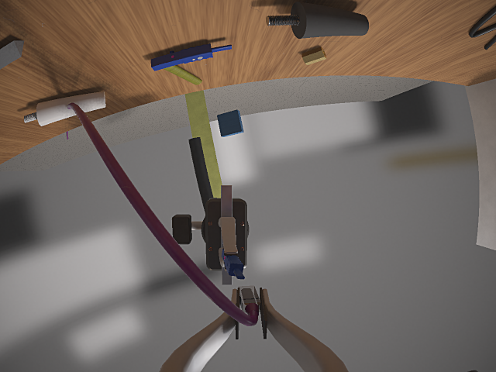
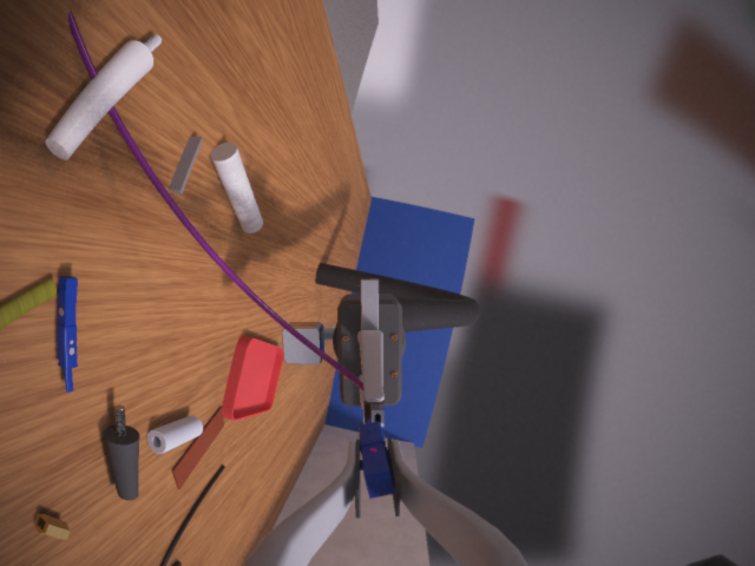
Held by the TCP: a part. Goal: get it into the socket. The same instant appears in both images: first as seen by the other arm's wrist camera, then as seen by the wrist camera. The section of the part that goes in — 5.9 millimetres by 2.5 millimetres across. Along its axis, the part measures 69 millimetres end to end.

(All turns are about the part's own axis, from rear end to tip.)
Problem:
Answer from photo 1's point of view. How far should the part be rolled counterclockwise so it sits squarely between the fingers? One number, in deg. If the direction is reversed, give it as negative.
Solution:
11

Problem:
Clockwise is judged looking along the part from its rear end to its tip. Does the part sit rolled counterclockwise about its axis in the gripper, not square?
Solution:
yes
